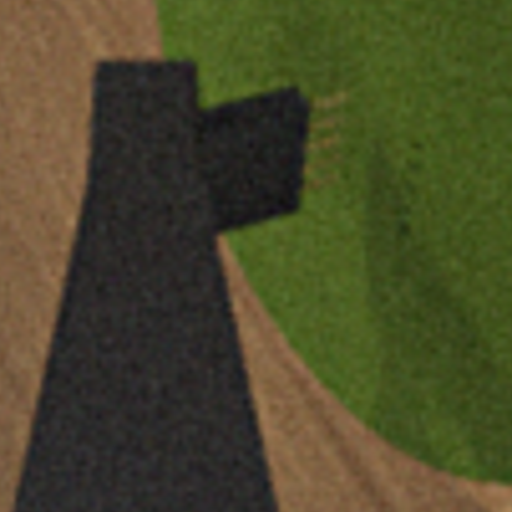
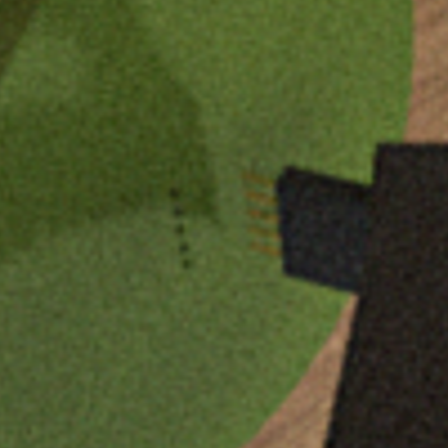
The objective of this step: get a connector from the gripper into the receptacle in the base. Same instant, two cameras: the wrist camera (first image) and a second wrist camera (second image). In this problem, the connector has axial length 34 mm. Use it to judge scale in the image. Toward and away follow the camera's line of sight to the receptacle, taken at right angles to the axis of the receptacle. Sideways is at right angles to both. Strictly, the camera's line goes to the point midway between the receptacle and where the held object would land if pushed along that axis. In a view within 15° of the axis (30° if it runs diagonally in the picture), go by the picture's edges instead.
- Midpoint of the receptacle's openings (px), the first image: [410, 189]
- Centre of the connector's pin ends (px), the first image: [340, 138]
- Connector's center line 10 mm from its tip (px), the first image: [272, 157]
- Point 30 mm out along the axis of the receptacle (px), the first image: [213, 277]
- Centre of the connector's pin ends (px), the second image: [247, 211]
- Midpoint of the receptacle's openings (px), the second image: [181, 229]
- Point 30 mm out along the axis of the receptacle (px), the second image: [358, 305]
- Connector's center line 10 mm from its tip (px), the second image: [307, 227]
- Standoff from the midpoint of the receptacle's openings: 3.7 mm
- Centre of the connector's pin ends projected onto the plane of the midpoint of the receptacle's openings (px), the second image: [227, 203]
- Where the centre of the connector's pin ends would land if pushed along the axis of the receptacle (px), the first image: [362, 129]

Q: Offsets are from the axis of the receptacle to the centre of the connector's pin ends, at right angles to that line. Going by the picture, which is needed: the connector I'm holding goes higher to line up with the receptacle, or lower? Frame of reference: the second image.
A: lower

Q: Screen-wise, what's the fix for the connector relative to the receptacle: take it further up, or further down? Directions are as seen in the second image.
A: Take it further down on the screen.

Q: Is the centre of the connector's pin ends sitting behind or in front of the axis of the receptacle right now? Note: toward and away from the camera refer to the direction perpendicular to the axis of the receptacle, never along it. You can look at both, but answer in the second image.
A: Behind

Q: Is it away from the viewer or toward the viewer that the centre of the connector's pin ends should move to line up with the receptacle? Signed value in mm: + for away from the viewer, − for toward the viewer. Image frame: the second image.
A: -9.0

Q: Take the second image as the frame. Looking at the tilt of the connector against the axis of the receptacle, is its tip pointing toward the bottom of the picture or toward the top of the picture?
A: Down

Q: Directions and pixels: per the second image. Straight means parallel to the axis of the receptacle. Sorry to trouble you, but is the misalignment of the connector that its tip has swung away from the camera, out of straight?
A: No

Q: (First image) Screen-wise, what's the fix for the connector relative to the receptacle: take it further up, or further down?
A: Take it further down on the screen.
